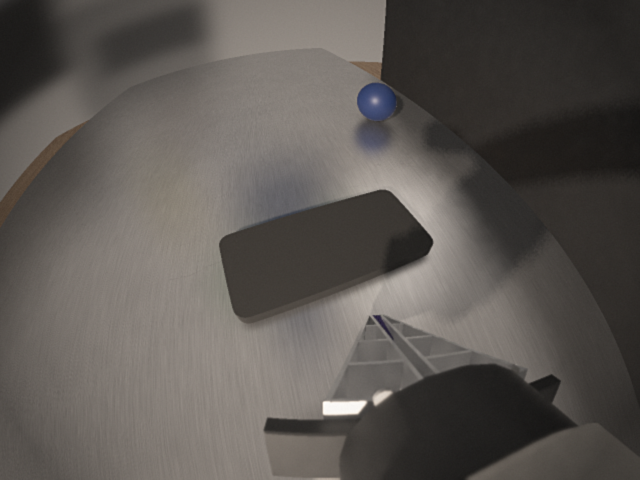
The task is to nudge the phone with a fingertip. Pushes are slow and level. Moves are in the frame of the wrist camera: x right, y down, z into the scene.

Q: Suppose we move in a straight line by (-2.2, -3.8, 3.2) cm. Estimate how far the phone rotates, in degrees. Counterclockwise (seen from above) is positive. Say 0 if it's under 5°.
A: 0
